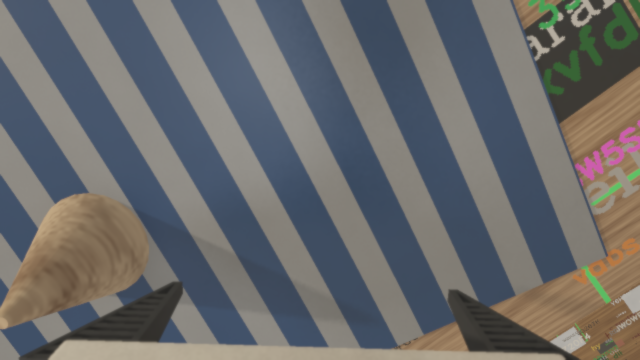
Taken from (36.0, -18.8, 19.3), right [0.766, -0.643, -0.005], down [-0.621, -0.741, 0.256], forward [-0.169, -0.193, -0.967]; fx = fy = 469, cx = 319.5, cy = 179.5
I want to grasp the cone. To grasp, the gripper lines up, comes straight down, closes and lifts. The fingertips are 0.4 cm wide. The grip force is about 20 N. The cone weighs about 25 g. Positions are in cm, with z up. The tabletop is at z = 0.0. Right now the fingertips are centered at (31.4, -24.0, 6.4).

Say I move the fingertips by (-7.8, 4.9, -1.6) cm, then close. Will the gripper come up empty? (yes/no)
no
